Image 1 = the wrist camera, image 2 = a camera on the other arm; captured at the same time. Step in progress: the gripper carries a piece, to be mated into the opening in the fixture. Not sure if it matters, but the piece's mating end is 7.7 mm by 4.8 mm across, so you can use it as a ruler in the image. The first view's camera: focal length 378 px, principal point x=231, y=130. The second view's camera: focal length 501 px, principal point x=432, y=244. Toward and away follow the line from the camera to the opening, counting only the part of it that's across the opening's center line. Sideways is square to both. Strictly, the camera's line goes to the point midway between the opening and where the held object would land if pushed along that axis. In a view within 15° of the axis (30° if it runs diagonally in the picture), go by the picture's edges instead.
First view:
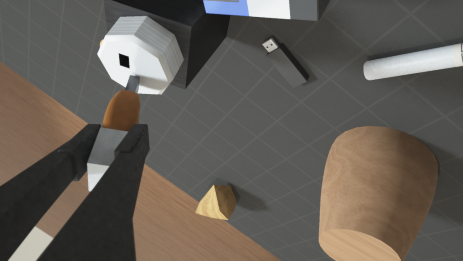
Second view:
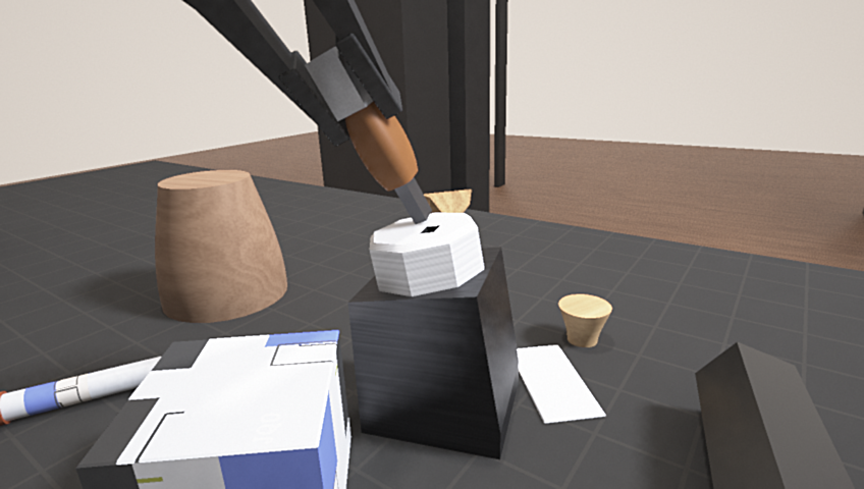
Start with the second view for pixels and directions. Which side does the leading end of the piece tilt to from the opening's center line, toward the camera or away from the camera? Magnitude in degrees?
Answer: Away, 5.6 degrees
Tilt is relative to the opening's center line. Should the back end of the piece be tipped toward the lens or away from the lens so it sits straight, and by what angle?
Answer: Away from the lens, 5.6°
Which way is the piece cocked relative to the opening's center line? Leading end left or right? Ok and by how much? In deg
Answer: Right, 17.2 degrees
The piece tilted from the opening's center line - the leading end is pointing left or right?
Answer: Right
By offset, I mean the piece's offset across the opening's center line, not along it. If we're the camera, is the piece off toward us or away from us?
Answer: away from us
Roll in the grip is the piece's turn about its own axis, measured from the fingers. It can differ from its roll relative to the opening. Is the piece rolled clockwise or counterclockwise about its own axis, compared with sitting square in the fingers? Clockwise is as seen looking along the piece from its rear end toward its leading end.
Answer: Clockwise
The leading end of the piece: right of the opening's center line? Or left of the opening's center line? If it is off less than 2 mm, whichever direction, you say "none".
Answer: none
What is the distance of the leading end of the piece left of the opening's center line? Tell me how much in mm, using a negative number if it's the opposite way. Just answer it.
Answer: +1
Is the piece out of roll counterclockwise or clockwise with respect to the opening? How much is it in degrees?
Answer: Clockwise, 1.4 degrees
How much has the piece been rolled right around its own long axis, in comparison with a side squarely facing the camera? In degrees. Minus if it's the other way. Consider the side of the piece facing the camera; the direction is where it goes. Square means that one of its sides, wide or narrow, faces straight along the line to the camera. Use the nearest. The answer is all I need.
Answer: -27.5
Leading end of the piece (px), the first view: x=134, y=81
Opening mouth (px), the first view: x=124, y=61
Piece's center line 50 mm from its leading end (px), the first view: x=111, y=155
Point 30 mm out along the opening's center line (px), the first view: x=93, y=105
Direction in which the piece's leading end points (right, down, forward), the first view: [0.00, -0.68, 0.73]
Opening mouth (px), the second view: x=430, y=229
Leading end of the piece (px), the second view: x=423, y=217
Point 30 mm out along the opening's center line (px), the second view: x=412, y=139
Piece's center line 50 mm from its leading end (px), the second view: x=350, y=88
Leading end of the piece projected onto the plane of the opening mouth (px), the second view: x=424, y=221
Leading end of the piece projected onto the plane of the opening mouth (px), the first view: x=135, y=79
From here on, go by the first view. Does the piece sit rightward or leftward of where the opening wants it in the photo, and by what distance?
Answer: Rightward, 9 mm
